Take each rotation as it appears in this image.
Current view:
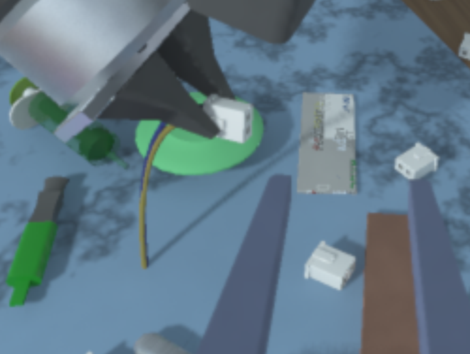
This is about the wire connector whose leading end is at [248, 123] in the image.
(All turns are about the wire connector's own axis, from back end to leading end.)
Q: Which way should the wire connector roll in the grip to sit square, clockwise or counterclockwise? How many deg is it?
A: 17 degrees counterclockwise
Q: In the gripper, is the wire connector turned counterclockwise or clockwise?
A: Clockwise
